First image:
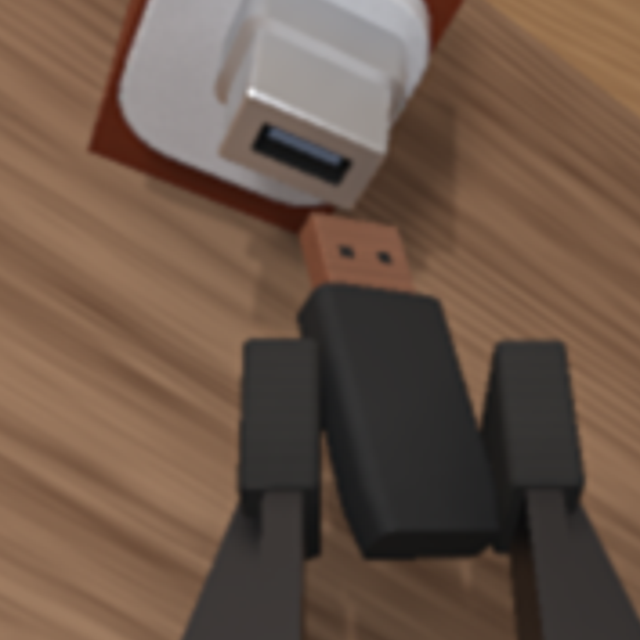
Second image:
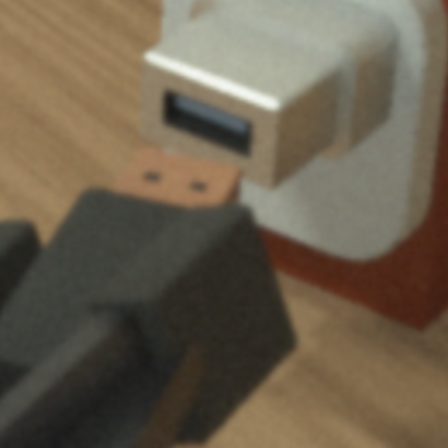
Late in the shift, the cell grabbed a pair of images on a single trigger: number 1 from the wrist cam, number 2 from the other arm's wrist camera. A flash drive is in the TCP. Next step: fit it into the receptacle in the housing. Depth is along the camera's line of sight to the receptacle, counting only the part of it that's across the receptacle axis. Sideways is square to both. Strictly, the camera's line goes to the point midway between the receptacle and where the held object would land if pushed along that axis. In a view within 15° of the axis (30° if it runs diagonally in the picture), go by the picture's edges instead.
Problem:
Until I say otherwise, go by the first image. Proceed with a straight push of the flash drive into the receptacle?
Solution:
Not yet. Swing the flash drive's back end 15.9 degrees left and 5.3 degrees closer to the camera, pivoting on its leading end. Shift the flash drive 7 mm left. Then slide it straight in.
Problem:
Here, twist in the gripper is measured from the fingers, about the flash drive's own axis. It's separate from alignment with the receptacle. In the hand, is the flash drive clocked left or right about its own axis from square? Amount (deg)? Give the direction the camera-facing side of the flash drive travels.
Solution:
24.8 degrees right
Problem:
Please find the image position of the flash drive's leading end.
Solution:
[348, 230]
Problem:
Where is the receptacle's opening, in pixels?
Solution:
[302, 155]
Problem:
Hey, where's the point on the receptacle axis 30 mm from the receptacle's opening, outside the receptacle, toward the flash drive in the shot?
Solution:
[281, 327]
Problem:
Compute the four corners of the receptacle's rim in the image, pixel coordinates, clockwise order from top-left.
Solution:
[263, 121], [354, 161], [338, 187], [249, 149]
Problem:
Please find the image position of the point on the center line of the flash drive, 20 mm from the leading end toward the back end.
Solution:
[383, 361]
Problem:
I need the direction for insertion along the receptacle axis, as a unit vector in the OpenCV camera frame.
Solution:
[-0.01, -0.84, 0.54]
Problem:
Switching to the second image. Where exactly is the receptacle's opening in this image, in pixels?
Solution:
[206, 123]
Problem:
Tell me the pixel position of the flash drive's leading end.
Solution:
[190, 172]
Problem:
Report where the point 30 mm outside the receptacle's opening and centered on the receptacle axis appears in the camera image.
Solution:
[51, 238]
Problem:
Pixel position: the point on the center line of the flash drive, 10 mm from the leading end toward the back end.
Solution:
[162, 219]
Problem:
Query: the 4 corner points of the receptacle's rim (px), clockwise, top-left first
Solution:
[163, 86], [254, 122], [251, 160], [161, 124]
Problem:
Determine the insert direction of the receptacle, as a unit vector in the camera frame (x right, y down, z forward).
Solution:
[0.65, -0.46, 0.61]
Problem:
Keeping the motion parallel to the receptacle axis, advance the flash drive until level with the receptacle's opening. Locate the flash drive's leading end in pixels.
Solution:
[254, 124]
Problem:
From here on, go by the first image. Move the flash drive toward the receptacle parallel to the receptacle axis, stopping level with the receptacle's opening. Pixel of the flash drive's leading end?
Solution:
[354, 162]
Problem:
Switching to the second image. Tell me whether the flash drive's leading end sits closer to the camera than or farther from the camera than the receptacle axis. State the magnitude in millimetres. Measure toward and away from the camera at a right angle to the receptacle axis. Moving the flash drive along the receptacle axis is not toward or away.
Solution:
6 mm closer
